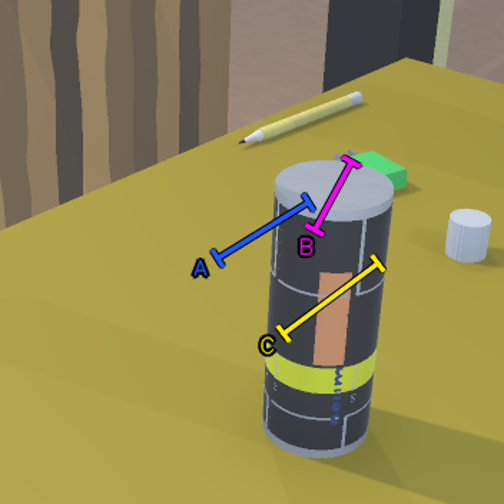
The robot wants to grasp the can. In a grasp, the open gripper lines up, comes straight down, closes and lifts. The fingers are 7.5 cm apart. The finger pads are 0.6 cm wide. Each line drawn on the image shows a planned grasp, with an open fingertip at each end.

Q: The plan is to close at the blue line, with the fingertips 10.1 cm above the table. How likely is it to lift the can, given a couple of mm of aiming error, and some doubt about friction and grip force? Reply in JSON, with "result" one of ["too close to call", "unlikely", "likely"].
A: {"result": "unlikely"}
